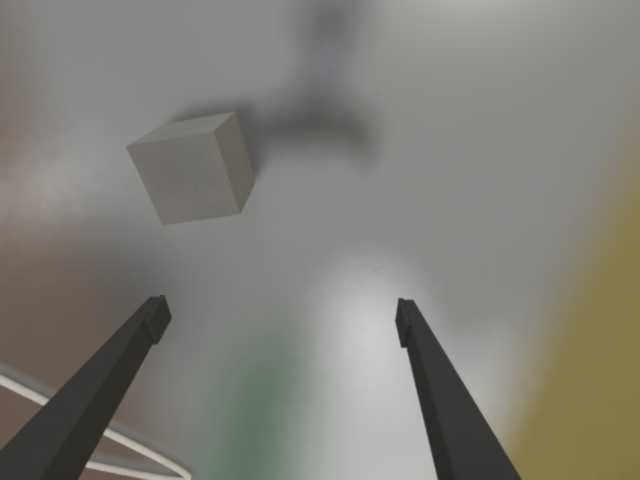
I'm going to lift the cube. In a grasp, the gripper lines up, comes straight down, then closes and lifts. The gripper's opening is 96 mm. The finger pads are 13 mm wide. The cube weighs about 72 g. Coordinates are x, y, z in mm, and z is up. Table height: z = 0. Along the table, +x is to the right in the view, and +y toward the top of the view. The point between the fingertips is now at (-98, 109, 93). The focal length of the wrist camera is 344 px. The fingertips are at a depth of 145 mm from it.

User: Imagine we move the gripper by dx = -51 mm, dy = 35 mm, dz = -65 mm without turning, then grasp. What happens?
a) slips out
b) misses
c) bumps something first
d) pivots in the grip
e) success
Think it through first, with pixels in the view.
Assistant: Open fingertips: (107, 171) and (286, 172)
Their height above the table: 28 mm
Way in: clear.
The fingers overlap it by 15 mm from their tips.
Width at the pads: 45 mm
Once gripped, the pads press on it about 10° from head-on.
Weight: about 72 g
Center of mass: (200, 166), 0 mm horizontally from the middle of where it's gripped
The pads can hold that.
Answer: e

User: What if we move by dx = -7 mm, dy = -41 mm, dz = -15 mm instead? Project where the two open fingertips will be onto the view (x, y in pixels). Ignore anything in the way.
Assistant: (184, 345) and (368, 347)

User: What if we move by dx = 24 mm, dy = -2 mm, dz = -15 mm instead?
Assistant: (232, 288) and (442, 291)
